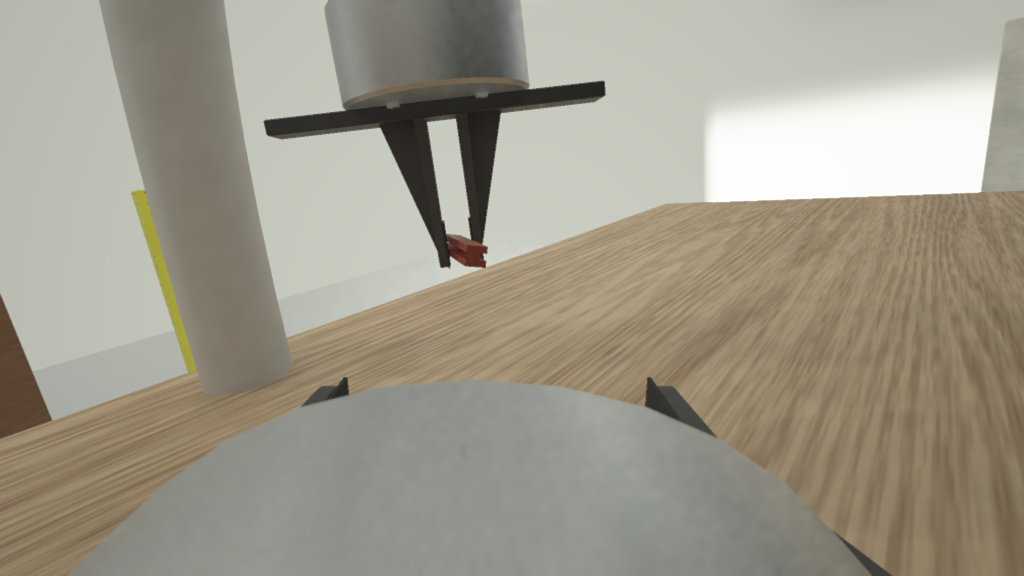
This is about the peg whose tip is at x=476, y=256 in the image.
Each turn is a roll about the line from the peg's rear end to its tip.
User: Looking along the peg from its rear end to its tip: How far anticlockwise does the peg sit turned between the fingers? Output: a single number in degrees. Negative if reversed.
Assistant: 14
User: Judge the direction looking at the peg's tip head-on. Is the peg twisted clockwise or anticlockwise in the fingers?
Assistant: Clockwise
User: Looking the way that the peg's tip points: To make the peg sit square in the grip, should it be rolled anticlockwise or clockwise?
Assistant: Clockwise
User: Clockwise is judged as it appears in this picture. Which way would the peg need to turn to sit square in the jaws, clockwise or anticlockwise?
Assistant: Anticlockwise
